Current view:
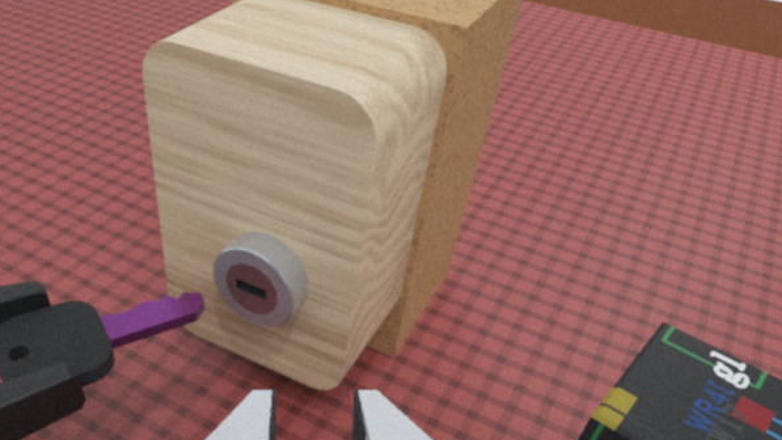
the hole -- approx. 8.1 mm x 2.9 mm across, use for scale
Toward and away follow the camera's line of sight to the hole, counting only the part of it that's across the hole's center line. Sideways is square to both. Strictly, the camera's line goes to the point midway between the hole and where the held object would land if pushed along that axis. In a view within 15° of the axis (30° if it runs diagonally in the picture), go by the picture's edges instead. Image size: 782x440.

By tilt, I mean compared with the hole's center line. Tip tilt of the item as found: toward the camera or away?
As found, the tip is tilted 21.5° toward the camera.
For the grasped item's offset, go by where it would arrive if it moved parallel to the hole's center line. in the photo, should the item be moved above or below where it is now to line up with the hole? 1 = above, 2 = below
2
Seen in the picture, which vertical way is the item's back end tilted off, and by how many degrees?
Up, 25.9°
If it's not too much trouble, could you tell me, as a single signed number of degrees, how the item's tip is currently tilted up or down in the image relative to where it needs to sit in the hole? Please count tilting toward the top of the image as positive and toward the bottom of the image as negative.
-25.9°
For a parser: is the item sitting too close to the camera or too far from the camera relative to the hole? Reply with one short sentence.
It is too far from the camera.
